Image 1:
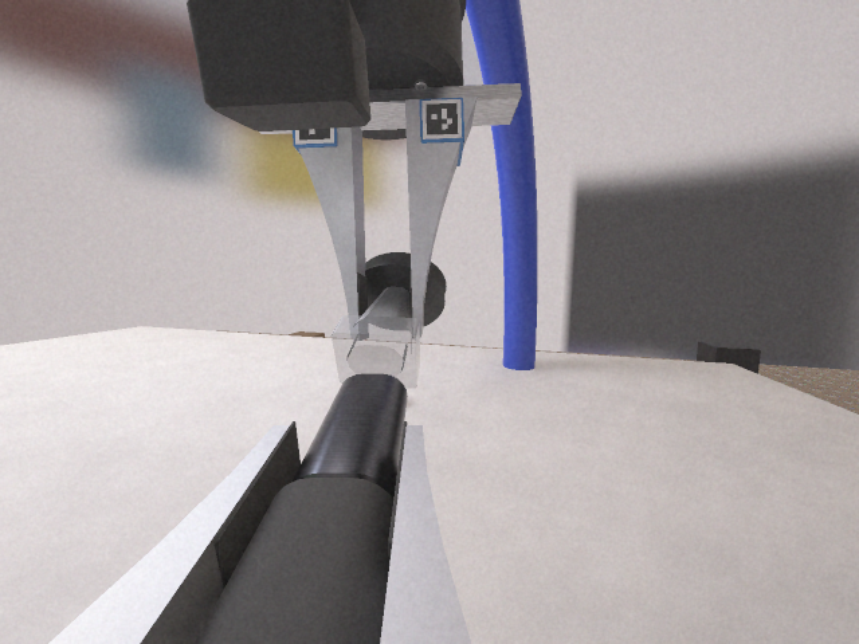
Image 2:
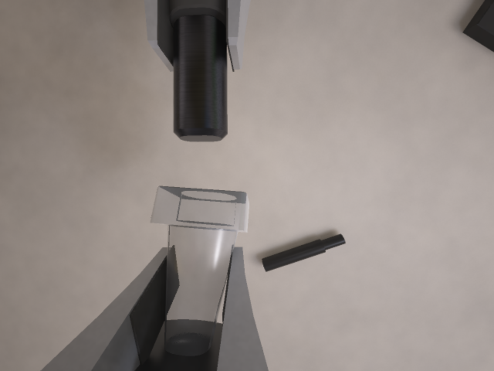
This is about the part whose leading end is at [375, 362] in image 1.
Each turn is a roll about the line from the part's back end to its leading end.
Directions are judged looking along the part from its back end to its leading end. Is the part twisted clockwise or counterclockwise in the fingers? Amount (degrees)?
2 degrees counterclockwise

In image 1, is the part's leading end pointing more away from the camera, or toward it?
Toward

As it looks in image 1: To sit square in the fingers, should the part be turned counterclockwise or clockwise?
Counterclockwise
